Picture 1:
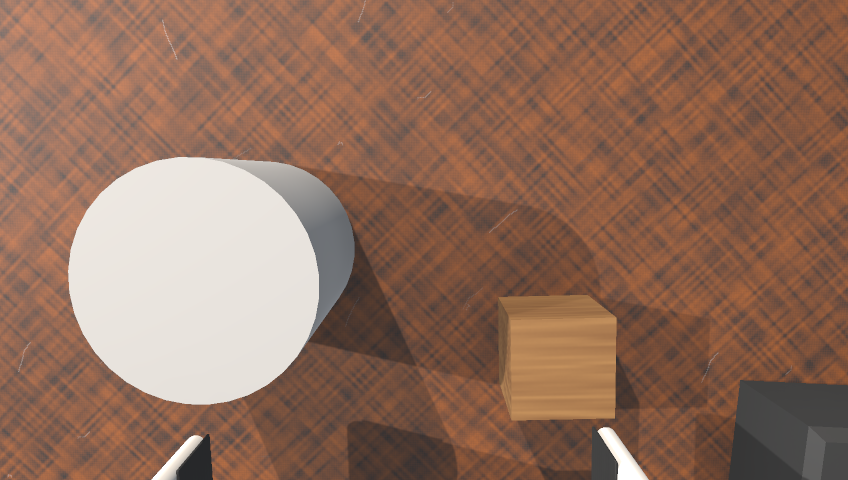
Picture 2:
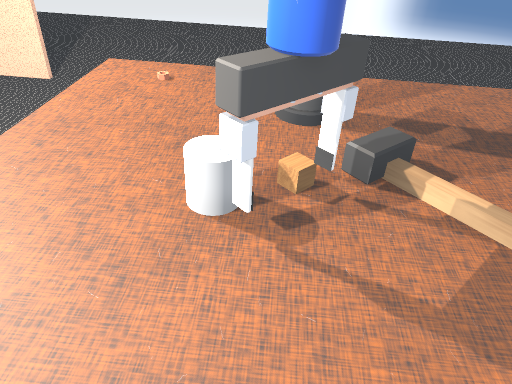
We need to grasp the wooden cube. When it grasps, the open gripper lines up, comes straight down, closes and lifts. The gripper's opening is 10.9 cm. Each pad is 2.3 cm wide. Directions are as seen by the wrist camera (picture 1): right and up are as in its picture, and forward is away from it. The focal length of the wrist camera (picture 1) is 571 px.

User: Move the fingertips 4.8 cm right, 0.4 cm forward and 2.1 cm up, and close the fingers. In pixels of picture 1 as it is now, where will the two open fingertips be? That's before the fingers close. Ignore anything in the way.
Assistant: (379, 396) and (751, 388)

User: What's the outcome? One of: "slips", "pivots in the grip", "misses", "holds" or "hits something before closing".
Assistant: holds
